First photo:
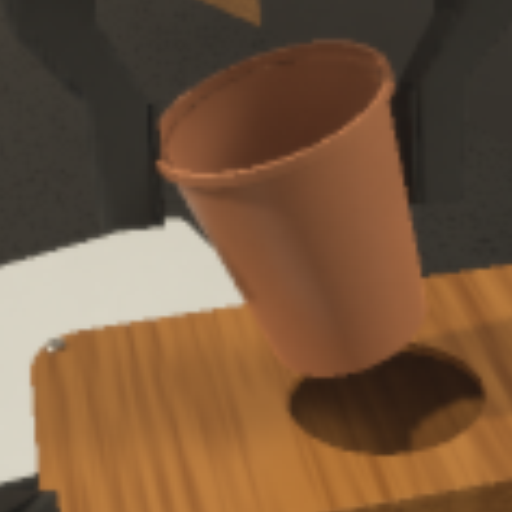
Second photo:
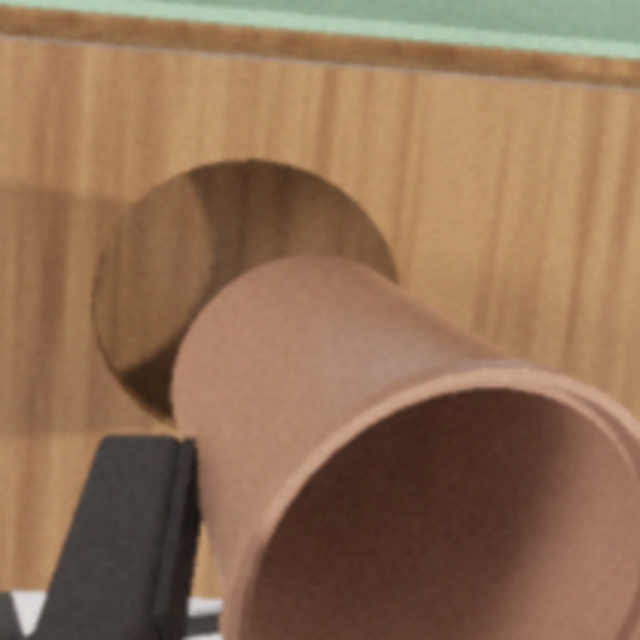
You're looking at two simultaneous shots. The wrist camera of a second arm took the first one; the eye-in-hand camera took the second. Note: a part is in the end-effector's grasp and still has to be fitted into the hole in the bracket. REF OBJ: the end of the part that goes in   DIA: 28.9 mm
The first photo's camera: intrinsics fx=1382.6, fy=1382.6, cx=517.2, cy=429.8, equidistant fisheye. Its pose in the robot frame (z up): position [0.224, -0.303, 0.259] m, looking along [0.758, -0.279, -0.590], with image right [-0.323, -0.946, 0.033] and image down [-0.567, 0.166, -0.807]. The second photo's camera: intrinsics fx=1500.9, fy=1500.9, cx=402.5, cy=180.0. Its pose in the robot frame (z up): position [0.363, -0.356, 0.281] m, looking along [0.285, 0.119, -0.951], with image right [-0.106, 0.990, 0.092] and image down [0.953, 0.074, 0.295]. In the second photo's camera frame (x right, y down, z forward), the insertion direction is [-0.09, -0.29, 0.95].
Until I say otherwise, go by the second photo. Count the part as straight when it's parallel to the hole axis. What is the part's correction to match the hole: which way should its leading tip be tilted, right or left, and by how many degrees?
Right, 16 degrees
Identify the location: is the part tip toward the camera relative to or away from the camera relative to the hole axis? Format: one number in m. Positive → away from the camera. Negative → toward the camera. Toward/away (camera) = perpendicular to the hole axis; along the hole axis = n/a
0.0024
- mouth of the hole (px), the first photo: (386, 395)
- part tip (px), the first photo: (349, 323)
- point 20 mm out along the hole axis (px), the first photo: (384, 302)
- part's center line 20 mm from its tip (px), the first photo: (316, 234)
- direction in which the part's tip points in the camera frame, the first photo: [0.21, 0.72, 0.66]
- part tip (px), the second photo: (300, 378)
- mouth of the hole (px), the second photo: (247, 306)
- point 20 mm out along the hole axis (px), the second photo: (246, 376)
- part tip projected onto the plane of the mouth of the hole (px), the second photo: (296, 323)
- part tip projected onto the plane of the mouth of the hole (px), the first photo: (352, 395)
